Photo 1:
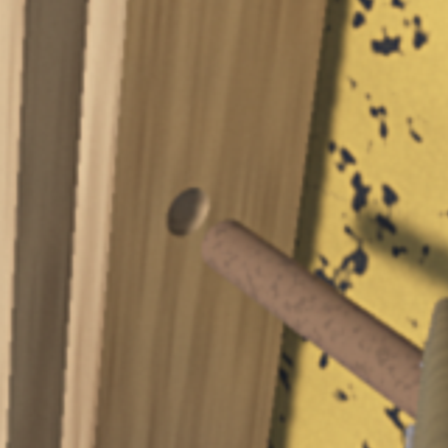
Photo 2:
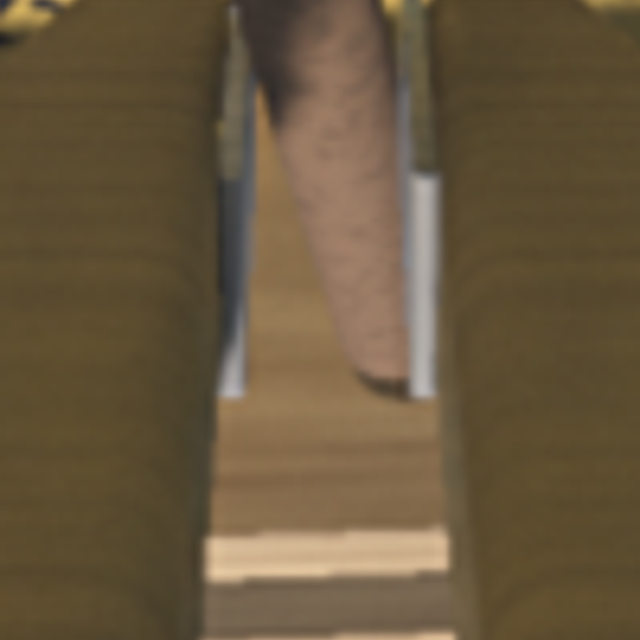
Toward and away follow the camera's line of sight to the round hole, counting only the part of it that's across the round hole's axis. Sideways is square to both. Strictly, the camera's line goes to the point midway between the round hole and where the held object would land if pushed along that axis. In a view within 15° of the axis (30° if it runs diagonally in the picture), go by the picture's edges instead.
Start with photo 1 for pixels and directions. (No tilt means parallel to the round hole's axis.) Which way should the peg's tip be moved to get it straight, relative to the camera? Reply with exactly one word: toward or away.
toward

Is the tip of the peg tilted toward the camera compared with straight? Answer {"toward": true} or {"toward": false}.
{"toward": false}

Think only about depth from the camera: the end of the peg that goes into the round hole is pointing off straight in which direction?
Away from the camera

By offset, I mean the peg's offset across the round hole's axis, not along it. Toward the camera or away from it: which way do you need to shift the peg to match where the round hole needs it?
Away

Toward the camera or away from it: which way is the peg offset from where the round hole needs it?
Toward

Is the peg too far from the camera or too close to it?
Too close to the camera, by 2.8 mm.
